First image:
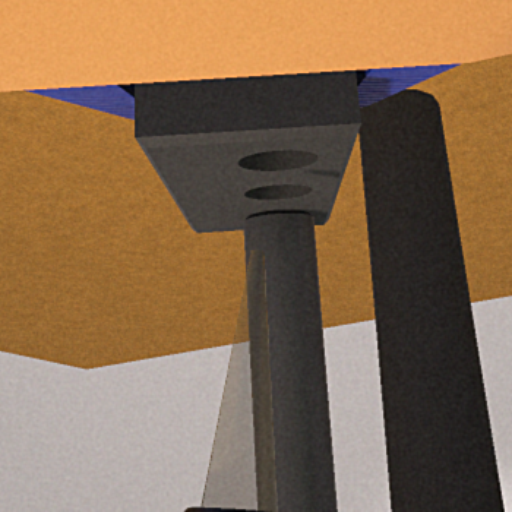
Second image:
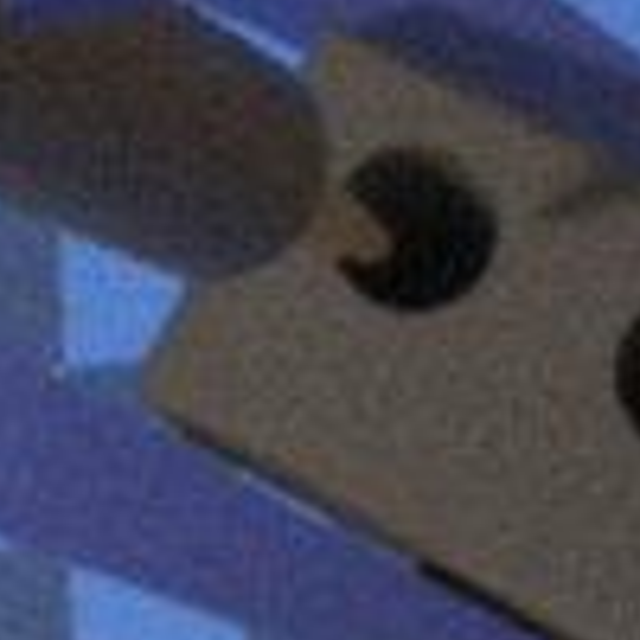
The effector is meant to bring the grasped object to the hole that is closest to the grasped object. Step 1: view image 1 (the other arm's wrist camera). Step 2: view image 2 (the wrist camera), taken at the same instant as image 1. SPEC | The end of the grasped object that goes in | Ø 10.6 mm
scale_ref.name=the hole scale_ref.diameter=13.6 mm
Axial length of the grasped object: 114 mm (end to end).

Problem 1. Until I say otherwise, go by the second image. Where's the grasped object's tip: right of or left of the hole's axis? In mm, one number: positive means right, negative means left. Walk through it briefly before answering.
Tip at [378, 245], hole at [412, 228]
Gap along the axis ≈ 14.7 mm
Pushed straight in, it lands at [391, 277]
Its miss has a component of 23.3 px left
Scale that way ≈ 12.64 px/mm
Offset = 23.3 / 12.64 = 1.8 mm
So: -1.8

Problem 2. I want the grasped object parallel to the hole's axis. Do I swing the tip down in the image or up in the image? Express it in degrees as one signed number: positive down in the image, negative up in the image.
1

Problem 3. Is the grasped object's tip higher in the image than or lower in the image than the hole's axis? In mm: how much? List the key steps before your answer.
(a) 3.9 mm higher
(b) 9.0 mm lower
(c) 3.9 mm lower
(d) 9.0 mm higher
Tip at [378, 245], hole at [412, 228]
Gap along the axis ≈ 14.7 mm
Pushed straight in, it lands at [391, 277]
Its miss has a component of 48.2 px down in the image
Scale that way ≈ 12.48 px/mm
Offset = 48.2 / 12.48 = 3.9 mm
So: c

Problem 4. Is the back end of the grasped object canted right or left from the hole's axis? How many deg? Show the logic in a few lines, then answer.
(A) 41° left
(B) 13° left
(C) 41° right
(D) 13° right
Tip at [378, 245]
50 mm back along its center line: [145, 126]
If it were straight, that would be at [320, 105]
The difference has a component of 178.1 px left
At about 16.04 px/mm, that's 178.1 / 16.04 = 11.1 mm
Its back end leans asin(11.1 / 50) = 13° that way, so its tip points right
So: B

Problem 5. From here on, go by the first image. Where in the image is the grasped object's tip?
[257, 251]

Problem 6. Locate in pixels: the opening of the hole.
[278, 161]

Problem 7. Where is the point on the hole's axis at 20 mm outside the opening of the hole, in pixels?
[286, 283]

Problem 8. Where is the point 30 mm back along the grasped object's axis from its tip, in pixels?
[242, 457]

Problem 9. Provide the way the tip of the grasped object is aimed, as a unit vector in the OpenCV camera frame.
[0.06, -0.85, 0.52]

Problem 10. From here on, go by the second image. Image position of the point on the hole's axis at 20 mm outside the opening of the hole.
[396, 180]

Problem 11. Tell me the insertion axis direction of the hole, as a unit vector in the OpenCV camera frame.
[0.19, 0.29, 0.94]

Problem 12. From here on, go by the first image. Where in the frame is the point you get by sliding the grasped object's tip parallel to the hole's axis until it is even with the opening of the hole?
[252, 163]

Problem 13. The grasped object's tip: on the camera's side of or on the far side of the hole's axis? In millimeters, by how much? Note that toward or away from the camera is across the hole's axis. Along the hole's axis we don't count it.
Far side, 0.3 mm

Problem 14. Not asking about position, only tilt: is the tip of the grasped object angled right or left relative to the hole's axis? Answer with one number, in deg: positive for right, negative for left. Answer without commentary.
7

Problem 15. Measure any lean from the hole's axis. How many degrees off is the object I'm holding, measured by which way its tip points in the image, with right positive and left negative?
7°
